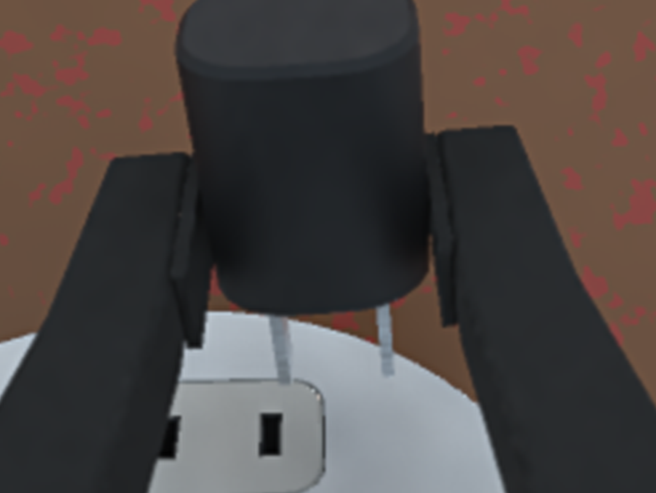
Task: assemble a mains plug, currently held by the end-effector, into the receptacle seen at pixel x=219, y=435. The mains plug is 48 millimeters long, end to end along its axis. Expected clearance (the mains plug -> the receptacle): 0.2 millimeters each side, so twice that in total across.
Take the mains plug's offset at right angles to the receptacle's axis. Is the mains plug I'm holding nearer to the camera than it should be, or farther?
It's farther than it should be.
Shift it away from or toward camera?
Toward
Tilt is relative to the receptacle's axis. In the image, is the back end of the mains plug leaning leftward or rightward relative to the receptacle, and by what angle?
Leftward, 5°
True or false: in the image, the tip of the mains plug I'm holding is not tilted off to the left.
True
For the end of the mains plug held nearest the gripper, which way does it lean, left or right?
left
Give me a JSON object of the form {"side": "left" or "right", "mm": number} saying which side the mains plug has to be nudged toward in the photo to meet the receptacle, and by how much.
{"side": "left", "mm": 15}
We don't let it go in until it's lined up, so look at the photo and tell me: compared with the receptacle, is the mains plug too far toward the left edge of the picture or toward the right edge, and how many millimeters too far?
Toward the right edge, 15 mm
